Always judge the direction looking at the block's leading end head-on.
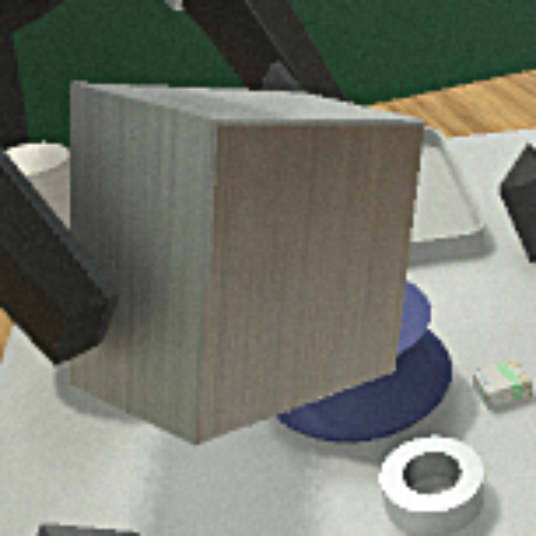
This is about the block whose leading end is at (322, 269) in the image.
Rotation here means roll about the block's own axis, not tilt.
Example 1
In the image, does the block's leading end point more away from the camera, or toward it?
Toward
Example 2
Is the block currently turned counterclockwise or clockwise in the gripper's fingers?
Clockwise
